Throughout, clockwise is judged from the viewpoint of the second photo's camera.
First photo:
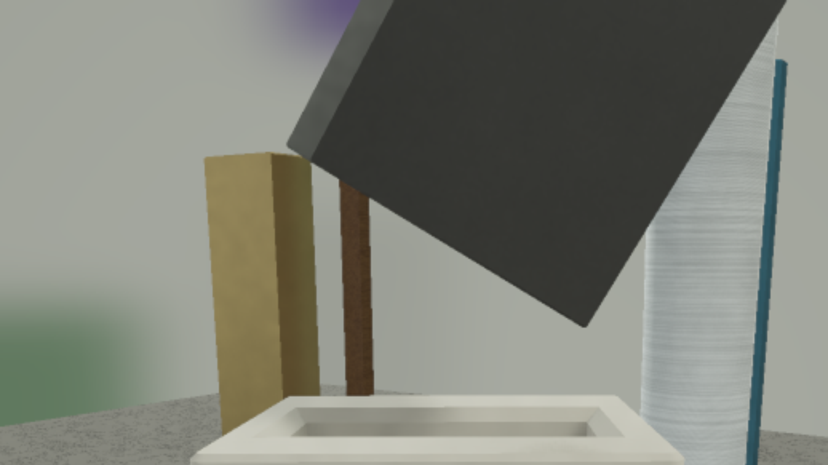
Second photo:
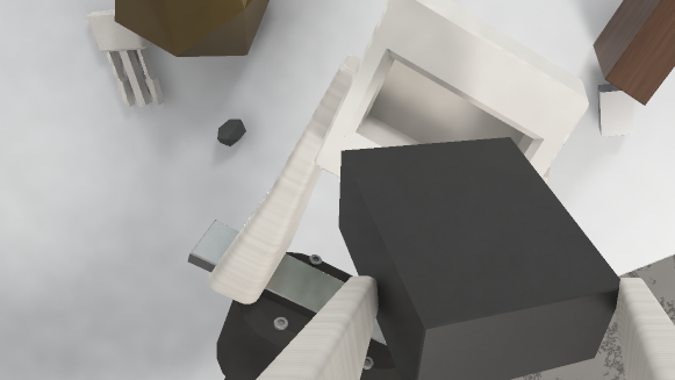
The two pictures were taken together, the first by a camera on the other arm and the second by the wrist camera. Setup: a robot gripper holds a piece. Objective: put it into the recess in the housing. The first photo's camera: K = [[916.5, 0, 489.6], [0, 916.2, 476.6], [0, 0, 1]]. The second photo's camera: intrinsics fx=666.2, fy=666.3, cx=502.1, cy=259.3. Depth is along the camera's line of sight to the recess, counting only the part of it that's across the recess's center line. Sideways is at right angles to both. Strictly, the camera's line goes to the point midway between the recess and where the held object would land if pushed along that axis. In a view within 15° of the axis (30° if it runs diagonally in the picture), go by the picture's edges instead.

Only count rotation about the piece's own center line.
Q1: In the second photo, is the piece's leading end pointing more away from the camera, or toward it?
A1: Away
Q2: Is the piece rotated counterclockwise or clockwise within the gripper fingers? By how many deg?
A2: Clockwise, 13°
